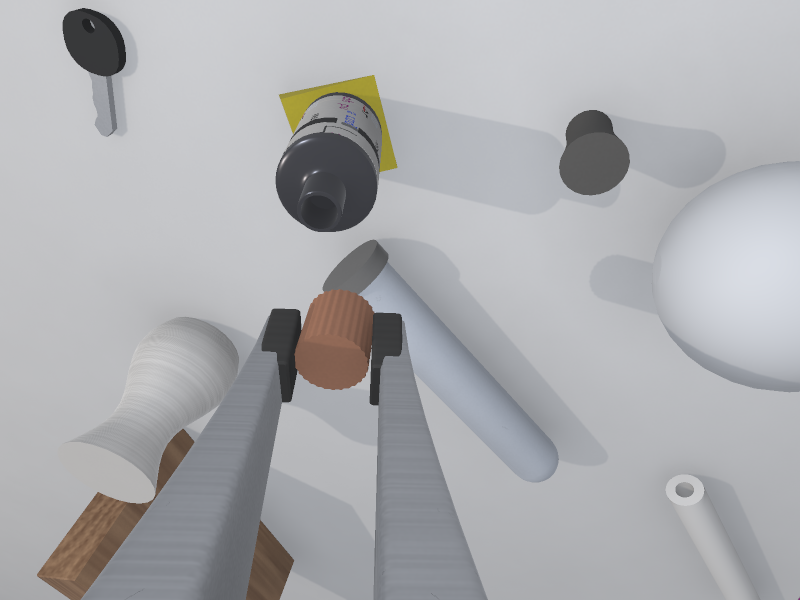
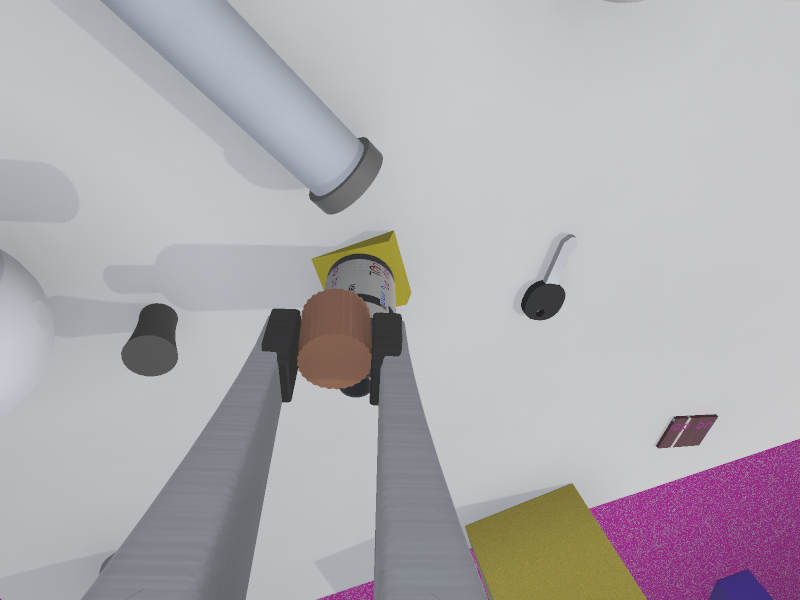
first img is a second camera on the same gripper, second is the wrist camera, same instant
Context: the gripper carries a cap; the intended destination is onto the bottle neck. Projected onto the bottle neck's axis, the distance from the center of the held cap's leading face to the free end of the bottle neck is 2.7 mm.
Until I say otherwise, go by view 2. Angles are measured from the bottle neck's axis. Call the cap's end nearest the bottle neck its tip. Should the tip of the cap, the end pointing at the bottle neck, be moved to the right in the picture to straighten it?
Yes

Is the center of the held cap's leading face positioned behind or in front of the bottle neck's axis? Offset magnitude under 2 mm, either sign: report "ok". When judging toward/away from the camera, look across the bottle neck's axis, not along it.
in front

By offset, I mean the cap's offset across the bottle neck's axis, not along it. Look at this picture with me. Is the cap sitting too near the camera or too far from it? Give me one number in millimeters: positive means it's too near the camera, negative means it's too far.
+27.2 mm
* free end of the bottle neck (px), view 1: (319, 212)
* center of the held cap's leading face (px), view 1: (341, 317)
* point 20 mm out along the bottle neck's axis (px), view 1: (306, 258)
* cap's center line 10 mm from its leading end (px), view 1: (335, 342)
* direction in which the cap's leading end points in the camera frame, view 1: [0.06, -0.59, 0.80]
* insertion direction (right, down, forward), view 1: [0.01, -0.60, 0.80]
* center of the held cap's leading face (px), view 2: (336, 316)
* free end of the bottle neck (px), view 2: (355, 385)
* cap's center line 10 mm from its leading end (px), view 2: (335, 341)
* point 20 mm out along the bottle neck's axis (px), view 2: (353, 441)
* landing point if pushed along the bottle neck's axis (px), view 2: (336, 309)
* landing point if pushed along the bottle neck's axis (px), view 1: (342, 310)
